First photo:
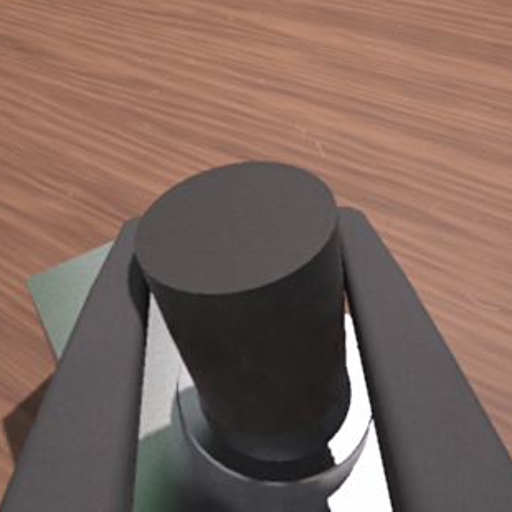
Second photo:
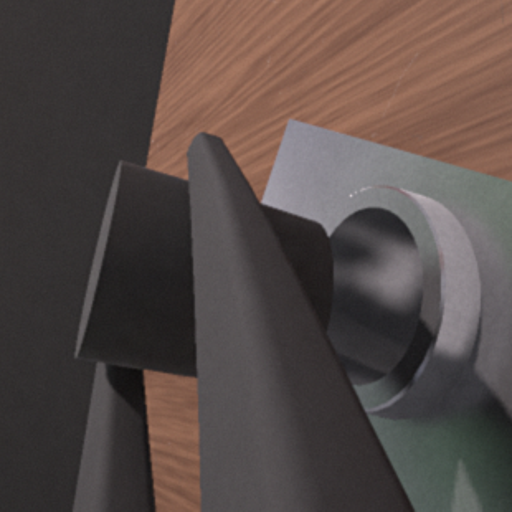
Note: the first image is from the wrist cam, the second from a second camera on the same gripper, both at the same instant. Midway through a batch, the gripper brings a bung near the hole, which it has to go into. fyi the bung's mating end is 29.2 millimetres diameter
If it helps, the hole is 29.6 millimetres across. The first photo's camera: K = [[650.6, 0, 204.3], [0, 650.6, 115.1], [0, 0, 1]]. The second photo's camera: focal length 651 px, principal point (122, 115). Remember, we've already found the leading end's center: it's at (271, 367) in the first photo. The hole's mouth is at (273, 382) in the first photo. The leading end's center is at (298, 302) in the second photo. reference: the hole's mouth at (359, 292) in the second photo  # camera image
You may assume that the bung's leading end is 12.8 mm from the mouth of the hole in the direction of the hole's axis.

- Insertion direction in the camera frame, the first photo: [0.06, 0.81, 0.59]
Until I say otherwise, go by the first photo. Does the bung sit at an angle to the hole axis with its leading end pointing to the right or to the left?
Right
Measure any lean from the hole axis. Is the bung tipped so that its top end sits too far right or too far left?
left
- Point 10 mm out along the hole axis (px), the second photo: (308, 278)
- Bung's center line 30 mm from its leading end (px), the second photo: (115, 260)
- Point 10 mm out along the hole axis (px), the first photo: (273, 351)
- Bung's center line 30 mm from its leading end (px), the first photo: (237, 233)
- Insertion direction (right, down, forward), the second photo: [0.93, 0.28, 0.23]
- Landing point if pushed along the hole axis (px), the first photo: (271, 407)
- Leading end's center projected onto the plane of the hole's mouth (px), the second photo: (367, 319)
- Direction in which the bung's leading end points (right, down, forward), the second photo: [0.97, 0.23, 0.03]
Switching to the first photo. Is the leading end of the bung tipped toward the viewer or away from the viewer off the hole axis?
Toward
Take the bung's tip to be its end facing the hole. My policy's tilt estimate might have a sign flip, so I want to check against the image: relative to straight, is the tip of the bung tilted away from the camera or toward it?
The tip is tilted toward the camera.
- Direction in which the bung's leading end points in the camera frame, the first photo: [0.22, 0.86, 0.46]
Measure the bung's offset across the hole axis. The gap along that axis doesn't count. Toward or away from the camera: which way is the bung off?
Toward the camera
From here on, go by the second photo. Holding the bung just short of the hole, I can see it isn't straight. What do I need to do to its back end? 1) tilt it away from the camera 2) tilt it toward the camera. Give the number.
2
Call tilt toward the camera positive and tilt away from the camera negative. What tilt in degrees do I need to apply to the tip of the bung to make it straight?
-12°
